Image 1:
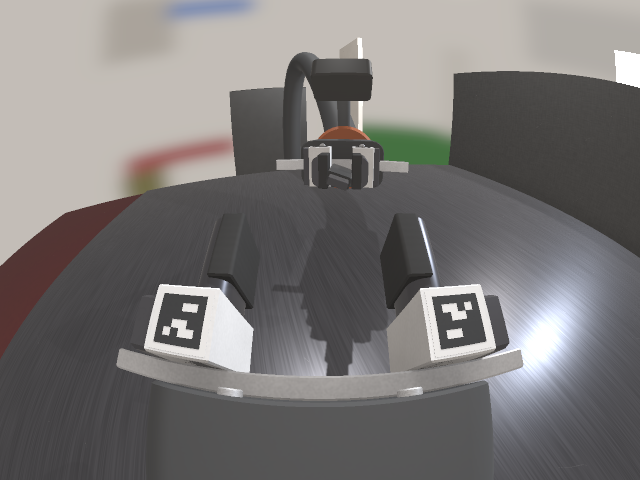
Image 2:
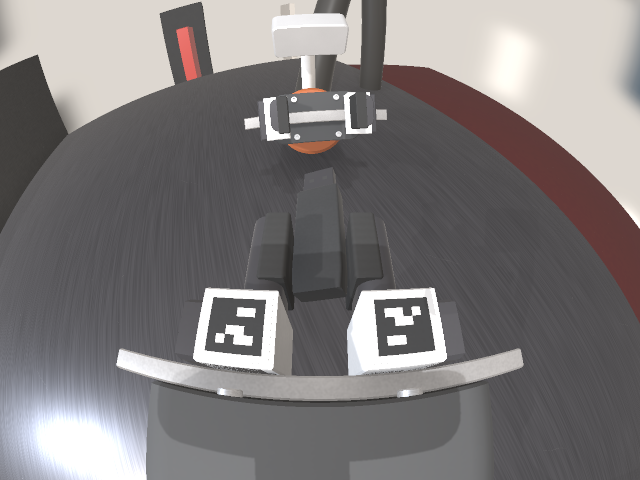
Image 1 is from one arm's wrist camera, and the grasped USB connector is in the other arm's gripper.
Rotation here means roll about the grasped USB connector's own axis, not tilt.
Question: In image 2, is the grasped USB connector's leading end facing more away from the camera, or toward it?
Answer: away
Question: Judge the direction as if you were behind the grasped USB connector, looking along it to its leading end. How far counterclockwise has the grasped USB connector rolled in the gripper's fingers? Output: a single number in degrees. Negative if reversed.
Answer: 18.5
